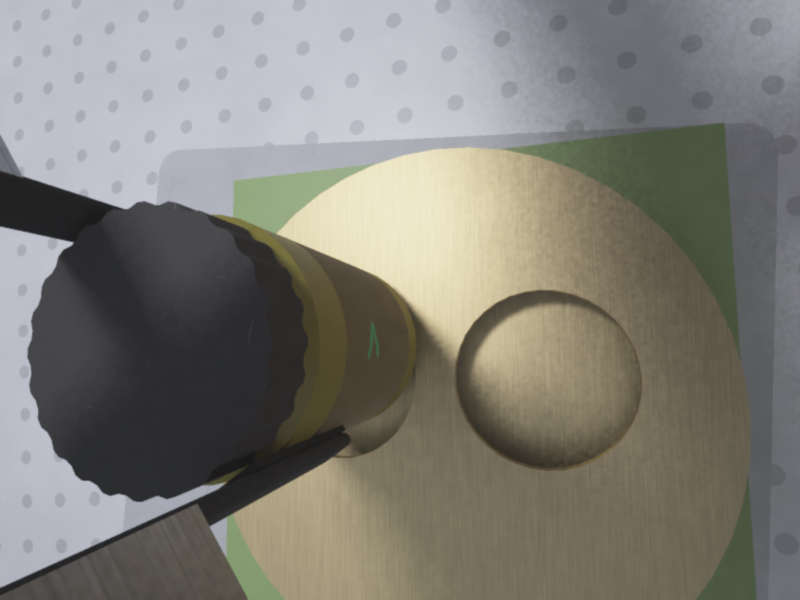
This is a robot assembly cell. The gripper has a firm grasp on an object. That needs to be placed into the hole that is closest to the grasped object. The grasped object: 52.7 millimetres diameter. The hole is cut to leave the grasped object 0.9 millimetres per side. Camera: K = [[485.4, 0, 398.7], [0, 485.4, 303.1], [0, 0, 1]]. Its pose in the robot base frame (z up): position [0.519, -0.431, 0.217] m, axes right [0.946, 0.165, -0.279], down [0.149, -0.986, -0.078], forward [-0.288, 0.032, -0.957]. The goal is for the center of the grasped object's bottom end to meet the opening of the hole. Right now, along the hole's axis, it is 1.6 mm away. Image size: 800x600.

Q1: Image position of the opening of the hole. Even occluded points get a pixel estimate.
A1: (338, 376)
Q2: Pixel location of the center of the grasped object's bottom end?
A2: (342, 345)
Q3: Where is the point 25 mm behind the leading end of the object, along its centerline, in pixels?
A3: (309, 345)
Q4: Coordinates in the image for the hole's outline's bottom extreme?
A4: (344, 458)
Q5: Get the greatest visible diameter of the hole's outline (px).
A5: 160
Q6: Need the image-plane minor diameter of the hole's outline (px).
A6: 146
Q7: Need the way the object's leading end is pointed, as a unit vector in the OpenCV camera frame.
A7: [0.28, 0.08, 0.96]
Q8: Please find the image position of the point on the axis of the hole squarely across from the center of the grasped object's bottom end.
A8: (336, 377)
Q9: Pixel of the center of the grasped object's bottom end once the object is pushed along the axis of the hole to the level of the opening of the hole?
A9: (344, 345)
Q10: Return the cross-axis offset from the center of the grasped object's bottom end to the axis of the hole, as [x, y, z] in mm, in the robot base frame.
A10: [-0.2, -10.9, 0.0]
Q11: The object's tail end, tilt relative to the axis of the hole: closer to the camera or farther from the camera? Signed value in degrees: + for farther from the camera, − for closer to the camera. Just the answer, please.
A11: 0
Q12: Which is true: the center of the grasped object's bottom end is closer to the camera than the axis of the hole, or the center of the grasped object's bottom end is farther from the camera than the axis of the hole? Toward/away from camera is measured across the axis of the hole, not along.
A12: Closer
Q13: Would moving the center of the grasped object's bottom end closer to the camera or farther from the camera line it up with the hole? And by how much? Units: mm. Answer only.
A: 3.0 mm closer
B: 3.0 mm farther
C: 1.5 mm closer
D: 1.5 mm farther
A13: B
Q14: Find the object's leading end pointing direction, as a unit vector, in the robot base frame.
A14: [0.00, 0.00, -1.00]
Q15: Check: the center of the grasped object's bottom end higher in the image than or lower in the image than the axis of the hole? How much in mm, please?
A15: 10.5 mm higher
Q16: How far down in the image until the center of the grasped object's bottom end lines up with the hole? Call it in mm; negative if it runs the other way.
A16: 10.5
